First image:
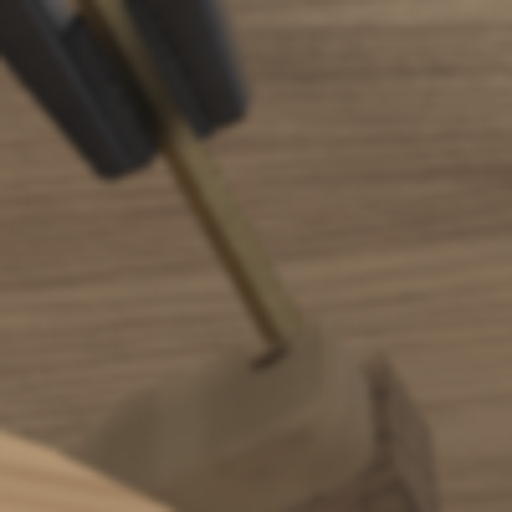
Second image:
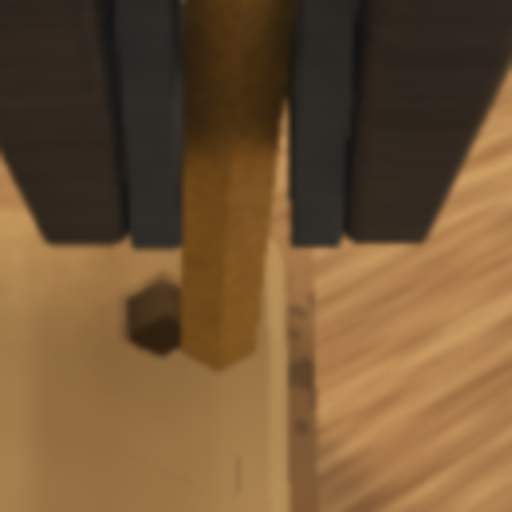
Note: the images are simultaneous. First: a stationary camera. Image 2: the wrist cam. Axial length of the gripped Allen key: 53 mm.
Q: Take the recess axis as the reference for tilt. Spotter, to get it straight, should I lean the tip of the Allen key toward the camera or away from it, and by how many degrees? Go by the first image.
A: Toward the camera, 2°

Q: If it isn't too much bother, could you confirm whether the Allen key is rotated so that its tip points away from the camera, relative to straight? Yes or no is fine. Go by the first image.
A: Yes

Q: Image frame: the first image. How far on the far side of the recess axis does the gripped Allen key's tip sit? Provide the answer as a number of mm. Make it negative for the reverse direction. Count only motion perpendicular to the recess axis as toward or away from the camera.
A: -3.1

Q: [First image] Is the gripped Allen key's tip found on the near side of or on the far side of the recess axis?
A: Near side

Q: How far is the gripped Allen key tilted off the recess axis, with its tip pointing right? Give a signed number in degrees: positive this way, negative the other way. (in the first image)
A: -1

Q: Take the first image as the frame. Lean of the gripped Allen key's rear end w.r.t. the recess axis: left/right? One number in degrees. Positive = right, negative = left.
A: +1

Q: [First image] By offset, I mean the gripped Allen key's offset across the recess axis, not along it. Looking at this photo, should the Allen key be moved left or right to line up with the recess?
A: It should be moved left.

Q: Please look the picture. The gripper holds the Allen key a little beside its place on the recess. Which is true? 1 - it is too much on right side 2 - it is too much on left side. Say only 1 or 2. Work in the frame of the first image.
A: 1
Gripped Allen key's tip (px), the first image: (284, 333)
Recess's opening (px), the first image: (267, 357)
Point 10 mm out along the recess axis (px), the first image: (225, 287)
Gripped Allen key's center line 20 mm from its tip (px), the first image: (205, 190)
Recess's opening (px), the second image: (162, 315)
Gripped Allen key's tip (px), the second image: (218, 334)
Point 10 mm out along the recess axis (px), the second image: (156, 249)
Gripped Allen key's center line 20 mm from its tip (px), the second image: (226, 198)
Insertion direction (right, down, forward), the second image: [-0.03, 0.19, 0.98]
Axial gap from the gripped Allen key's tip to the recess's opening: 2.8 mm
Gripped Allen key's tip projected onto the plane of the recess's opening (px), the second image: (218, 351)
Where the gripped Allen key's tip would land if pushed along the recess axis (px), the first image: (296, 353)

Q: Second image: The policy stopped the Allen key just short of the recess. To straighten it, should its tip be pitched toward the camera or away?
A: Its tip should be pitched toward the camera.
